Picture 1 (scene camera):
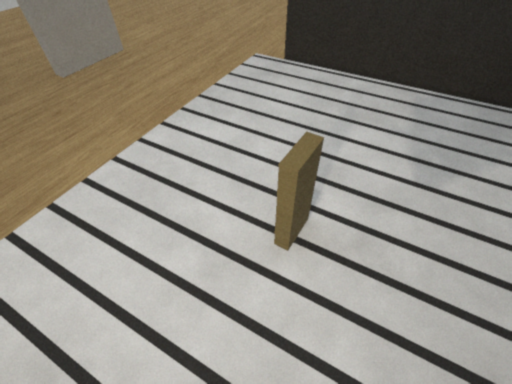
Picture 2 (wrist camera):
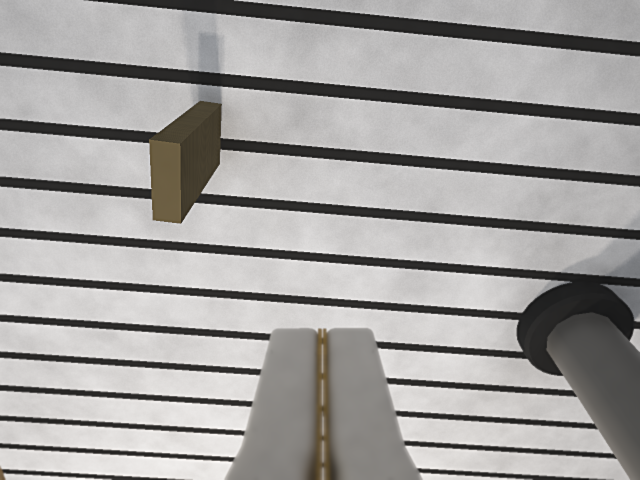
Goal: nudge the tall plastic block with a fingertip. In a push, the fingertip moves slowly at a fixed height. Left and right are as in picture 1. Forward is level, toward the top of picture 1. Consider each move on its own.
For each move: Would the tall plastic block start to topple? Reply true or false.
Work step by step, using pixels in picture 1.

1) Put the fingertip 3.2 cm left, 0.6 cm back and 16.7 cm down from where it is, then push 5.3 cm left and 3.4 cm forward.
Center of mass: [296, 196]
Path: [363, 206] to [286, 174]
The push is 6.9 cm up, and the edge of the base is 0.7 cm past the center of mass.
Tipping takes table friction over about 0.1, and most tables have more.
Answer: true

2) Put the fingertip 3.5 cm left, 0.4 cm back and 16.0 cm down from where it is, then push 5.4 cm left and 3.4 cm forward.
Center of mass: [296, 196]
Path: [361, 197] to [281, 165]
The push is 7.7 cm up, and the edge of the base is 0.7 cm past the center of mass.
Tipping takes table friction over about 0.1, and most tables have more.
Answer: true
